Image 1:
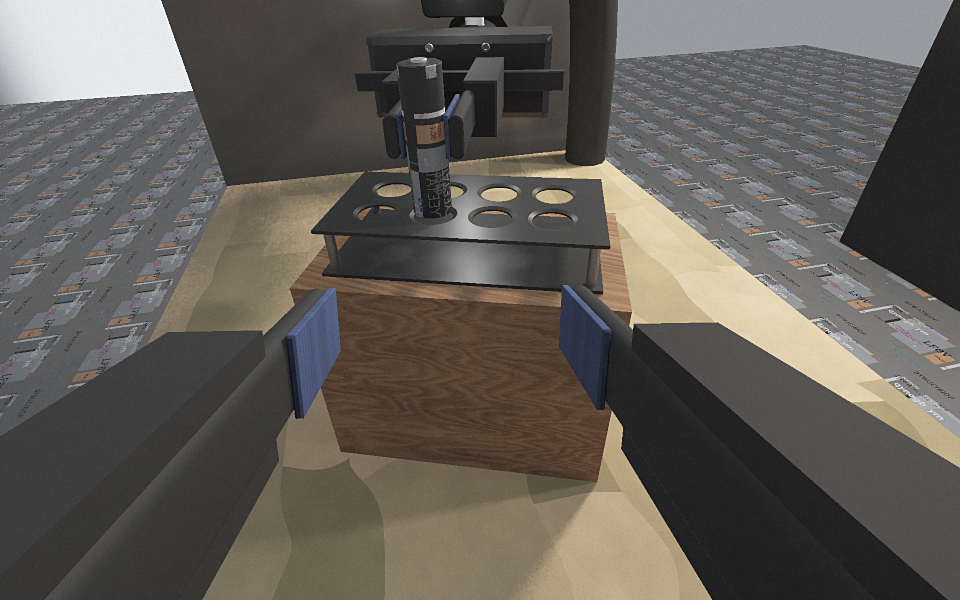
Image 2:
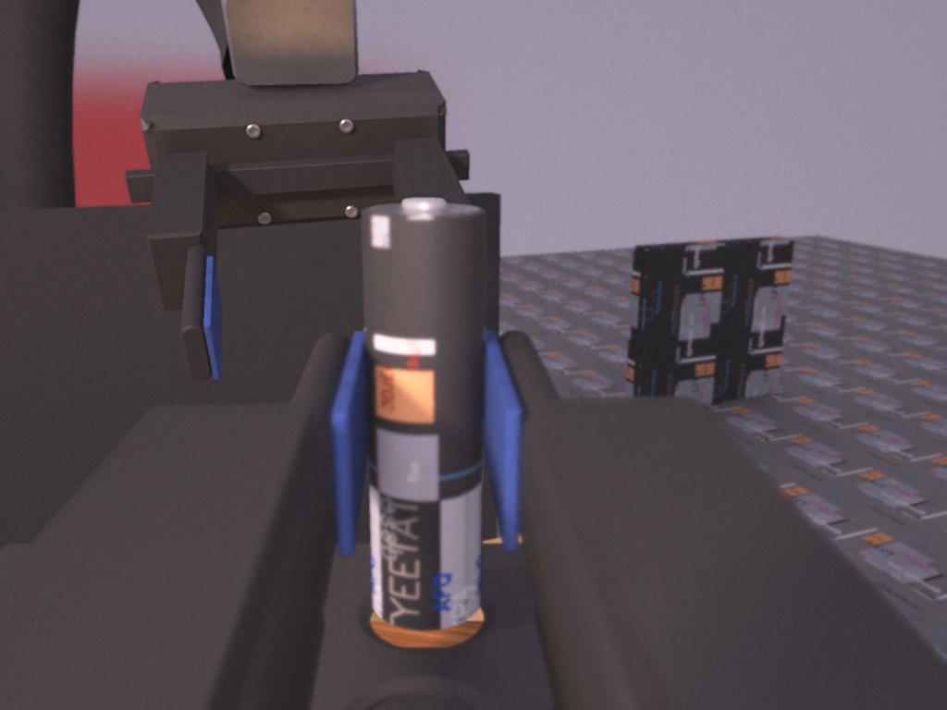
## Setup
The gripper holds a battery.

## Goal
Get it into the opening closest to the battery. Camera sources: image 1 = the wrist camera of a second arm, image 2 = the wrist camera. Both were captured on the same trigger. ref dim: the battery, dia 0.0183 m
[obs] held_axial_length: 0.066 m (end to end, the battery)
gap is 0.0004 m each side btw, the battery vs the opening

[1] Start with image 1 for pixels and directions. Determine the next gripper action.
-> It's lined up and straight, so guide it straight in.
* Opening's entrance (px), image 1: (433, 213)
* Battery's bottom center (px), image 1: (433, 210)
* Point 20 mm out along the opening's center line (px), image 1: (429, 174)
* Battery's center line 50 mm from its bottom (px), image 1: (422, 101)
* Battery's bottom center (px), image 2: (427, 600)
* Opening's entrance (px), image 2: (427, 610)
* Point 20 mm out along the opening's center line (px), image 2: (425, 501)
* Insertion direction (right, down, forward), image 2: [0.00, 0.96, 0.28]
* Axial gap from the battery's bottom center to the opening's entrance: 1.8 mm
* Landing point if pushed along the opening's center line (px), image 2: (427, 610)
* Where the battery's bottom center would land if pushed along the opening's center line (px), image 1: (433, 213)
